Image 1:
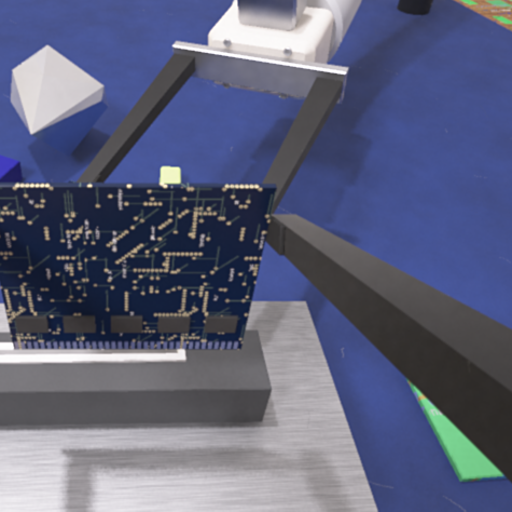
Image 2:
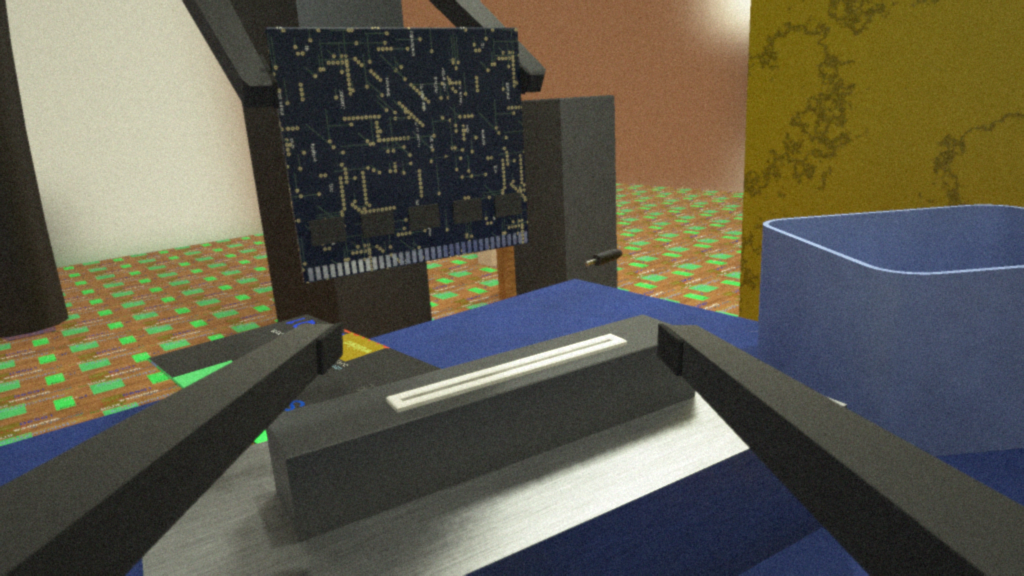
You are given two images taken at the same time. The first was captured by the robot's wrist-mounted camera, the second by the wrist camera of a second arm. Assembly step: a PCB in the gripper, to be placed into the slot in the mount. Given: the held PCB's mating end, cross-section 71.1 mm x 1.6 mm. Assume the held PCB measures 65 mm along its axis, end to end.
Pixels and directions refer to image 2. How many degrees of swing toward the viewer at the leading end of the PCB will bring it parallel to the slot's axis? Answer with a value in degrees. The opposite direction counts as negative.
0
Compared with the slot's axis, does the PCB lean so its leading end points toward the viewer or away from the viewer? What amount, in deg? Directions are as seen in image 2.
0°
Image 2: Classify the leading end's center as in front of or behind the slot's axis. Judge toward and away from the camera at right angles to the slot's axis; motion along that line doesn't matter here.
Behind
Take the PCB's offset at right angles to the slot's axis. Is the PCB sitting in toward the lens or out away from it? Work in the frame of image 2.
out
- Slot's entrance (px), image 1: (83, 350)
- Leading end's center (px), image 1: (127, 347)
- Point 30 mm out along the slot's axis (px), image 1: (78, 298)
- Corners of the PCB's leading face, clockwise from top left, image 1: (19, 345), (235, 345), (236, 349), (18, 349)
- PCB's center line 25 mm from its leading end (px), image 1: (128, 294)
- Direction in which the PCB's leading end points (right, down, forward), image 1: [-0.01, 0.79, 0.61]
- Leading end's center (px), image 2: (425, 261)
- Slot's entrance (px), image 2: (515, 366)
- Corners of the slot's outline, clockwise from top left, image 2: (402, 396), (607, 338), (612, 340), (405, 399)
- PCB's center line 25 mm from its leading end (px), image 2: (417, 176)
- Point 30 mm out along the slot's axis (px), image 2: (509, 267)
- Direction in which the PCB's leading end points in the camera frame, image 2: [0.06, 0.96, 0.27]
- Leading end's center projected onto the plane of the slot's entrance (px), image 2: (434, 359)
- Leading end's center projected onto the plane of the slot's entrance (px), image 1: (127, 401)
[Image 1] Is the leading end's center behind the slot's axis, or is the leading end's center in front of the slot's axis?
In front
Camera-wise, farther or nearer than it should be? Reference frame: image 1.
Nearer
